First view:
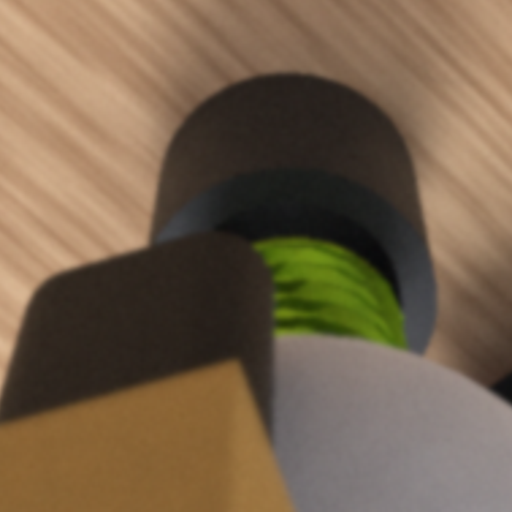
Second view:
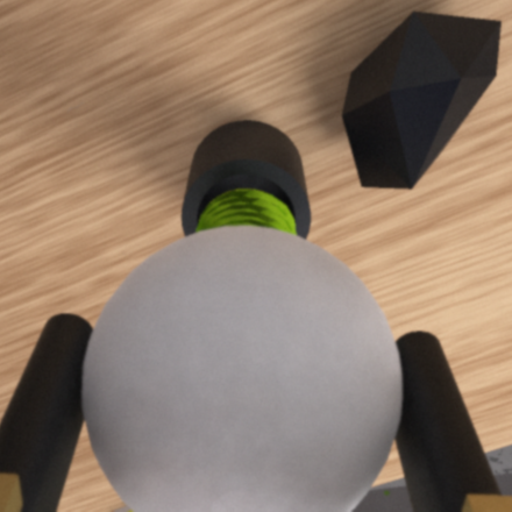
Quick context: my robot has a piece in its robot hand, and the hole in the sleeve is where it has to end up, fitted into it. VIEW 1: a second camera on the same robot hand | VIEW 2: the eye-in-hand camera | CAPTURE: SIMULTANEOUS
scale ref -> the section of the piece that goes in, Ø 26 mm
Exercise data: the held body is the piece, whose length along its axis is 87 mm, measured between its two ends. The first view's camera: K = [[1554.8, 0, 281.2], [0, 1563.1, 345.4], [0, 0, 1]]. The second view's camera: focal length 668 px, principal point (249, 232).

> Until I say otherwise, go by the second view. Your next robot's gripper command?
It's lined up and straight, so slide it straight in.
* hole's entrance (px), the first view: (288, 306)
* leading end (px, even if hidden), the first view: (291, 334)
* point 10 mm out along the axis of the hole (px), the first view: (289, 348)
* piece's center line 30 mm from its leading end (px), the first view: (294, 483)
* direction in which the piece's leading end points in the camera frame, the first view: [0.00, -0.49, 0.87]
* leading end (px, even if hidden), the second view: (246, 231)
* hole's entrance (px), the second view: (246, 219)
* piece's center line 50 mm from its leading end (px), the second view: (243, 350)
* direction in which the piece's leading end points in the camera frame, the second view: [0.01, -0.47, 0.88]
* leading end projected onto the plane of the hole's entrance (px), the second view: (246, 219)
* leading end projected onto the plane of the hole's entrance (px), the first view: (291, 305)
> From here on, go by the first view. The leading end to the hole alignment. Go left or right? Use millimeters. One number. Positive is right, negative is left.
-0.3
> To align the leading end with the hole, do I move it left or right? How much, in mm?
left, 0.3 mm
